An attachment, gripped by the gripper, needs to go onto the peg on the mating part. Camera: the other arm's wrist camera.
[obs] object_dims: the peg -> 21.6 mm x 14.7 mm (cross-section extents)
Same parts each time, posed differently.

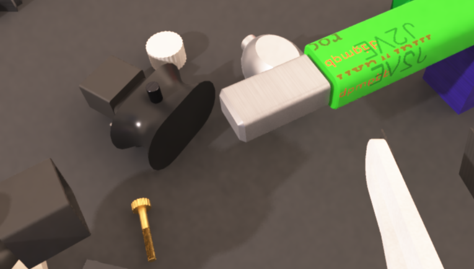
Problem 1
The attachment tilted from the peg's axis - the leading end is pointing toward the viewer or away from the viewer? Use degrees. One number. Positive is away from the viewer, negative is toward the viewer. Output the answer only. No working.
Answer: 3.9
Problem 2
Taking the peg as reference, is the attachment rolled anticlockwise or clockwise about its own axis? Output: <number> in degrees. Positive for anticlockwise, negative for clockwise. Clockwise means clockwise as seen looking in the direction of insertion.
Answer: 12.3
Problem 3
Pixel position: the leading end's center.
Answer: (70, 195)

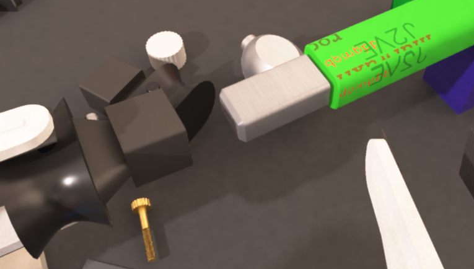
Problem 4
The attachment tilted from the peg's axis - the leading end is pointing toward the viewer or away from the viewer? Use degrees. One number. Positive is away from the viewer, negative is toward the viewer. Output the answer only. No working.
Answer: 3.6
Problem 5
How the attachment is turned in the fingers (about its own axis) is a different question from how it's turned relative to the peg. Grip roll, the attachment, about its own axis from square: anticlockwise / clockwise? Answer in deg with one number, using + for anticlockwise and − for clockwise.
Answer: 0.0
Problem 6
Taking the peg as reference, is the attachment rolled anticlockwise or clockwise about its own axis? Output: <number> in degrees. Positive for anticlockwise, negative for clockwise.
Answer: 9.2
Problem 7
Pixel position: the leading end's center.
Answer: (177, 126)

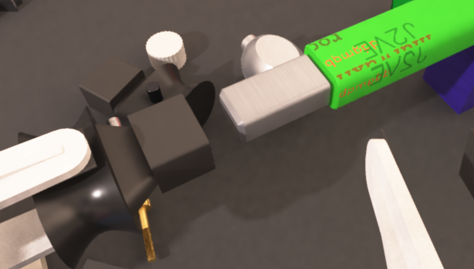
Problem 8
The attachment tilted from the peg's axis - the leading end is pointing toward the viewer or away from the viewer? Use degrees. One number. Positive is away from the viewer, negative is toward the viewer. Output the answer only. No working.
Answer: 0.0
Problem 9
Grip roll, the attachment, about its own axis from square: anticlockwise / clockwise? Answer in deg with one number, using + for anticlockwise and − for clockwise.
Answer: 0.0
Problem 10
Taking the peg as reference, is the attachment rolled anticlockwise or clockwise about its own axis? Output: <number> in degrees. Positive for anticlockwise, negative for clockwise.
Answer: 0.0
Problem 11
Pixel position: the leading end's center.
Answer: (199, 131)
